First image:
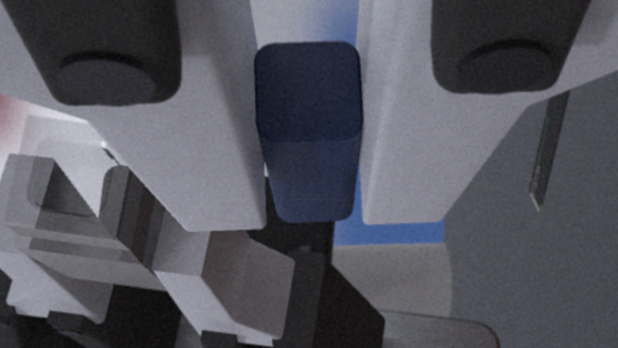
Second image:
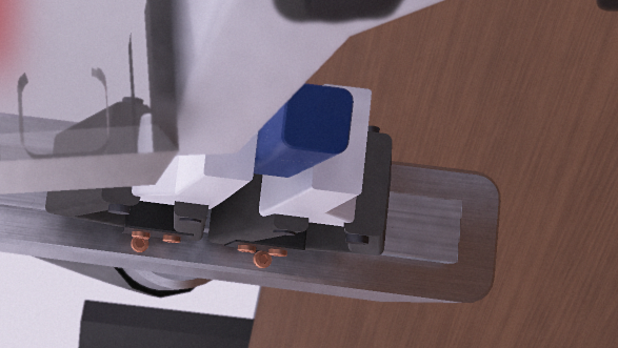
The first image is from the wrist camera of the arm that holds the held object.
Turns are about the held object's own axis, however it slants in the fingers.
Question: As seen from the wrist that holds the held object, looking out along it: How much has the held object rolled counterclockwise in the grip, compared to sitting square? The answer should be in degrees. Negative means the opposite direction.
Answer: 0
